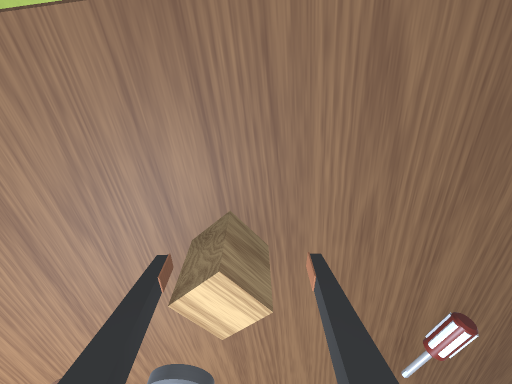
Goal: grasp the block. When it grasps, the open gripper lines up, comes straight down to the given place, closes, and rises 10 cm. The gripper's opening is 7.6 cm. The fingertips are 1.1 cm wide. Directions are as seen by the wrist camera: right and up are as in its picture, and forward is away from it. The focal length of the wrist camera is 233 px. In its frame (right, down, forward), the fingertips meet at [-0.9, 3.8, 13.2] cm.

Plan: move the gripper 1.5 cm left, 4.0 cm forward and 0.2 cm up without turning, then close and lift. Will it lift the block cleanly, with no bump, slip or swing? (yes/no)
no

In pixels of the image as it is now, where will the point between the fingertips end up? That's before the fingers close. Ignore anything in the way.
[222, 241]

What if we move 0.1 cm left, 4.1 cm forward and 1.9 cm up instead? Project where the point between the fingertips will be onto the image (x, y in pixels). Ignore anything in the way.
[241, 218]

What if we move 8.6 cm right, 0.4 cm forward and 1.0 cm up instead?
[388, 241]
